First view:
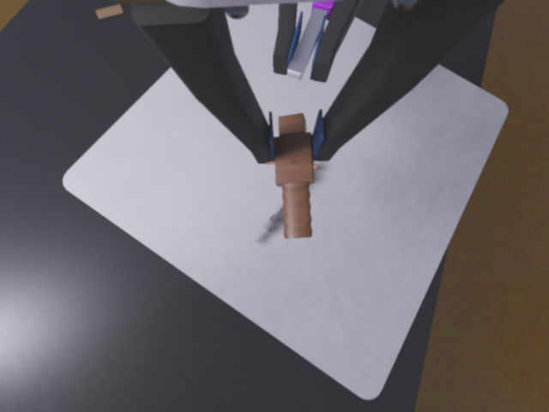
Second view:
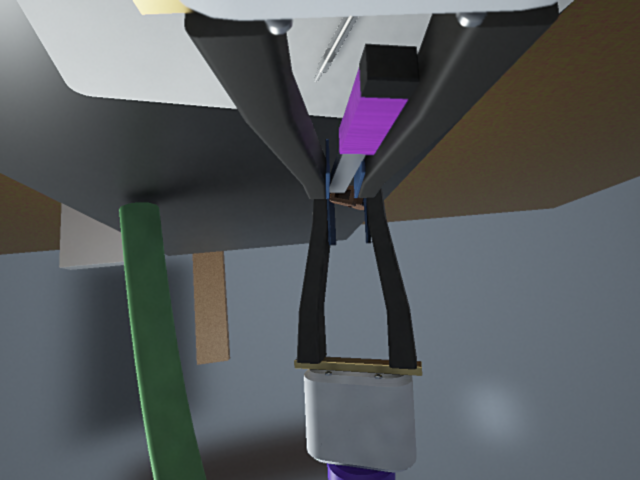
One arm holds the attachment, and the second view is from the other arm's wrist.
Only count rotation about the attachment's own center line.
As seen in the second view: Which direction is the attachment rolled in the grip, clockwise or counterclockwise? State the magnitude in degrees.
Clockwise, 14 degrees
